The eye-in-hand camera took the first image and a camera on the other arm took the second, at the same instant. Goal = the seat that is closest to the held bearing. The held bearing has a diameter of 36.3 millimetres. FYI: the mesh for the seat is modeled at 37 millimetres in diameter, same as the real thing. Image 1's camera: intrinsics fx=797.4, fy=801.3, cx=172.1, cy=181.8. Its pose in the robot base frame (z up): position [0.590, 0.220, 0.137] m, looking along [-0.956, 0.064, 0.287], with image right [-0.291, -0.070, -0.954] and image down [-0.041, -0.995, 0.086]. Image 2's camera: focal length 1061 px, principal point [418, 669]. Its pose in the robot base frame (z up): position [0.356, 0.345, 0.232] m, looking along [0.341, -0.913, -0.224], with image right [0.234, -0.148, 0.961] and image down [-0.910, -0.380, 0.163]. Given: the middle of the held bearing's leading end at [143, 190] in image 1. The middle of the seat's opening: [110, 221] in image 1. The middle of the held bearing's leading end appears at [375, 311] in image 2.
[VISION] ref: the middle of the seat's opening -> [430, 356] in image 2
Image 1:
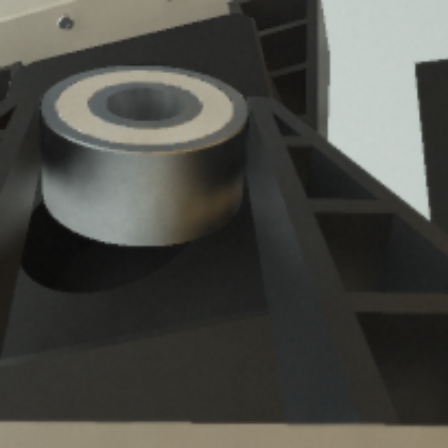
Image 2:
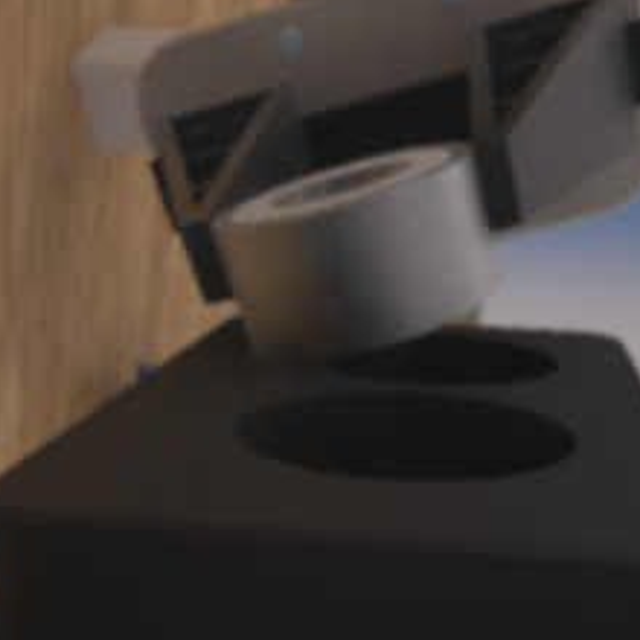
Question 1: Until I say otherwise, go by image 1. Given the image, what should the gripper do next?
Tilt the held bearing's rear end 18 degrees to the left and 3 degrees toward the viewer, pivoting on its leading end. Move the held bearing 7.8 mm to the left and 2.2 mm away from the viewer. Then push it straight in.
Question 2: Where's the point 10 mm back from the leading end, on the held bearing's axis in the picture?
[144, 141]
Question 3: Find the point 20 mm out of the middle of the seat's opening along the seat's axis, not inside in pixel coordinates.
[76, 135]
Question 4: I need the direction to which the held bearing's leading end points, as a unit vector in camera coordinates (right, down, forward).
[-0.04, 0.87, 0.50]
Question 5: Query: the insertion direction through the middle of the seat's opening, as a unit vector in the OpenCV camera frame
[0.25, 0.77, 0.59]
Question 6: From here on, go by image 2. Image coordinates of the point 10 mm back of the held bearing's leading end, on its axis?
[355, 239]
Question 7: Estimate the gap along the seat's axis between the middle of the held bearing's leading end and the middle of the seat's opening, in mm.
5.7
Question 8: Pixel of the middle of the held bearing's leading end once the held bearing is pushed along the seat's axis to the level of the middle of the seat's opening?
[374, 353]
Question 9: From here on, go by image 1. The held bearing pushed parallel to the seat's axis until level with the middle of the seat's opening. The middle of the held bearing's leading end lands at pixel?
[151, 213]
